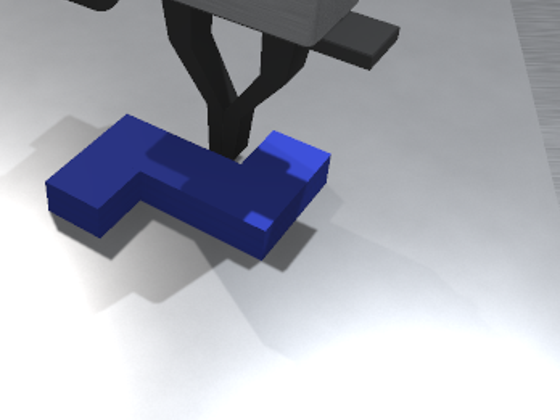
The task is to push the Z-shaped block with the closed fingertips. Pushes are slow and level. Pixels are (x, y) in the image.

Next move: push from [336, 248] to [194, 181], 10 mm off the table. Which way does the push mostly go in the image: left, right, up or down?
left

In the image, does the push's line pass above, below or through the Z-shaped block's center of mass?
Through it

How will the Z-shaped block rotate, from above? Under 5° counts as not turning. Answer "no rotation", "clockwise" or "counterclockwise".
no rotation
